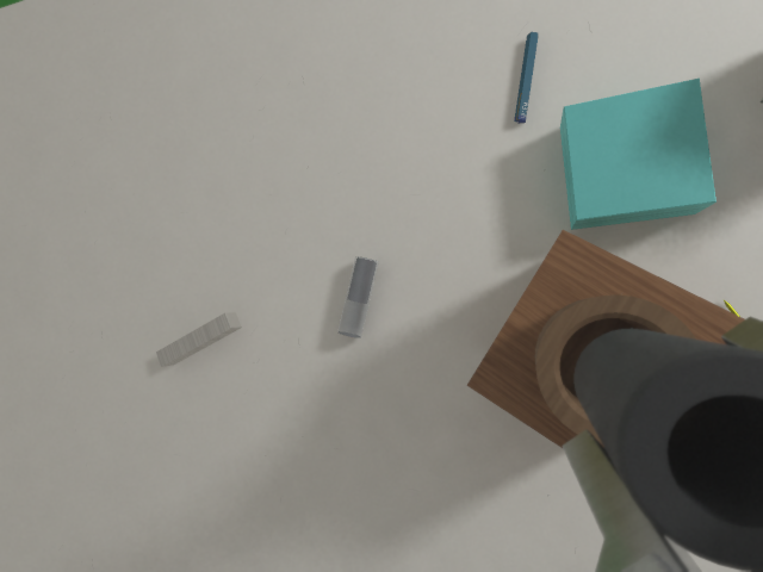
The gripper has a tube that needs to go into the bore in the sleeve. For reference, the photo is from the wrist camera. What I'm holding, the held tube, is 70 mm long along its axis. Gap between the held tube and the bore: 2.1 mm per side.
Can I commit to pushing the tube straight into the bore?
Yes. It's lined up and straight, so push it straight in.
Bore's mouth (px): (616, 370)
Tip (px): (632, 382)
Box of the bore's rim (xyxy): [560, 318, 677, 424]
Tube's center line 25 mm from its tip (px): (656, 399)
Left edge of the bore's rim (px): (560, 368)
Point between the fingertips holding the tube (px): (673, 411)
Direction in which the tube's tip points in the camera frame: [0.32, 0.05, 0.94]
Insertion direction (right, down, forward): [0.32, 0.05, 0.94]
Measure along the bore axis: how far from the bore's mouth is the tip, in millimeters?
Hard to tell from nearly end-on: roughly 8 to 27 mm. A look from the side would settle it.
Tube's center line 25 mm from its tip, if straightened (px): (656, 399)
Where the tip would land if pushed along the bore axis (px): (618, 372)
